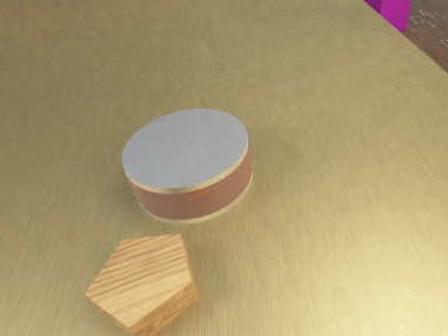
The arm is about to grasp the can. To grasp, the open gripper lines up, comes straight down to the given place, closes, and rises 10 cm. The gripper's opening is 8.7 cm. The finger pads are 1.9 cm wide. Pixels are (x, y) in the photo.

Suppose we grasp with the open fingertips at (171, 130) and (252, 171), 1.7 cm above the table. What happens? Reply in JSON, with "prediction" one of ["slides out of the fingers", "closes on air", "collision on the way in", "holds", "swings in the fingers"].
{"prediction": "holds"}
